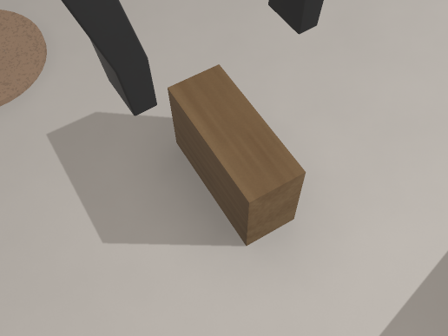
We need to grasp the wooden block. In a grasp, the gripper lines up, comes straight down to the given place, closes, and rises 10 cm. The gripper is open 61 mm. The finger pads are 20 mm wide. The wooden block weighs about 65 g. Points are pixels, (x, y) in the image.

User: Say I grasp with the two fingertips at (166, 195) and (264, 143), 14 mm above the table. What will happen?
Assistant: It's held firmly, and lifts cleanly.
